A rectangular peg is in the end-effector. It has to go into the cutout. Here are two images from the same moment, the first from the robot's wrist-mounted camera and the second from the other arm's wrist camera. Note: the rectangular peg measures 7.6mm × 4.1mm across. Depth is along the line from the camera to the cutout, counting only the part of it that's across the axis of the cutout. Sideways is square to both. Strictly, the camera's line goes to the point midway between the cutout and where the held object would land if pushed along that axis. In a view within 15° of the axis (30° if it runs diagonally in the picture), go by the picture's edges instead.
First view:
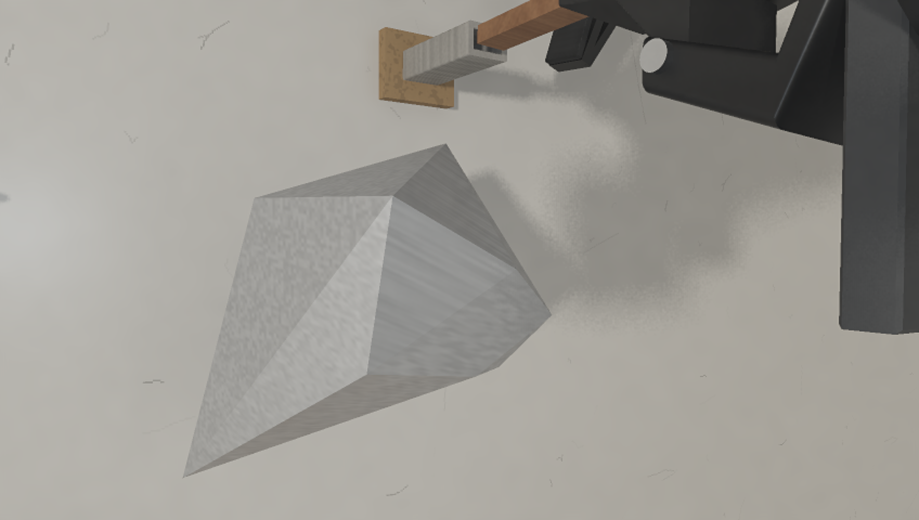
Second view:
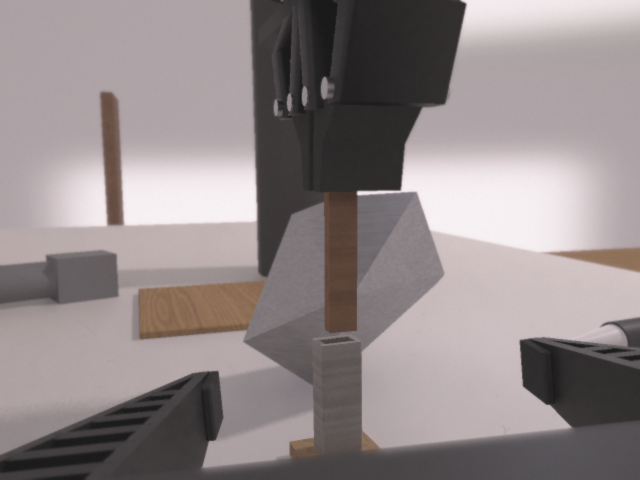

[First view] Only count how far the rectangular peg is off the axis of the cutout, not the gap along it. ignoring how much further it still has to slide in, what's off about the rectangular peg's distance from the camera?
it's too close

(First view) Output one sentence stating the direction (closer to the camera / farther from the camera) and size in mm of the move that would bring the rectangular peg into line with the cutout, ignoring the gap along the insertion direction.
Move it 1 mm farther from the camera.

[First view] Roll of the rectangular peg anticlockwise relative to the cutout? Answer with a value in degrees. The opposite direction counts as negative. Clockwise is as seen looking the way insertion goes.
-2.6

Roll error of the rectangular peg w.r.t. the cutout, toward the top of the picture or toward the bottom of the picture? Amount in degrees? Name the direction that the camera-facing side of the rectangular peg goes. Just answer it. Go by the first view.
up, 2.6 deg

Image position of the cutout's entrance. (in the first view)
(488, 41)

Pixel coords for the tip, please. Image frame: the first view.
(491, 38)

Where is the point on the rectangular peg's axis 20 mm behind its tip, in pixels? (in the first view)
(551, 11)

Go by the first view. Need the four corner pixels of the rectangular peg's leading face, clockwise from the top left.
(477, 25), (504, 32), (503, 50), (477, 43)

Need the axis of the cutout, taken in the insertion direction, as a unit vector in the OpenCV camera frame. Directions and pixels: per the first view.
[-0.57, -0.03, 0.82]

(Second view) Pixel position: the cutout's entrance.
(336, 339)

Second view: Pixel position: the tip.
(340, 329)

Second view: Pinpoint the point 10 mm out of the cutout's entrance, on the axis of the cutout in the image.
(336, 302)

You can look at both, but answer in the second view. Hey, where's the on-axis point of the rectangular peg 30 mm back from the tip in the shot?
(340, 216)

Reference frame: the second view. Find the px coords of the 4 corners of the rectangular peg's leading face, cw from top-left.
(324, 329), (351, 326), (357, 330), (329, 333)

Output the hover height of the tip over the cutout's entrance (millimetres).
3 mm

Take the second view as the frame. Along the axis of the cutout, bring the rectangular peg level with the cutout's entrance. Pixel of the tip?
(340, 339)

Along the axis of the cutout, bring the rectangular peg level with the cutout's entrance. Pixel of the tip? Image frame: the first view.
(484, 40)

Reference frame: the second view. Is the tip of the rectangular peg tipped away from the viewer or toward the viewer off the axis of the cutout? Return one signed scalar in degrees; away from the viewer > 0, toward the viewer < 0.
1.1

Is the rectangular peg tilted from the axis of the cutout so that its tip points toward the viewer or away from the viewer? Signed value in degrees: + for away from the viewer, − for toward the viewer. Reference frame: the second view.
1.1

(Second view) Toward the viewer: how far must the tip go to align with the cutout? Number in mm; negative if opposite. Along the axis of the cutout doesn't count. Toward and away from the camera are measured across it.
1

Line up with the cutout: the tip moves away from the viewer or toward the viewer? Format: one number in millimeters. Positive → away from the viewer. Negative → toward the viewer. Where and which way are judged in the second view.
-1
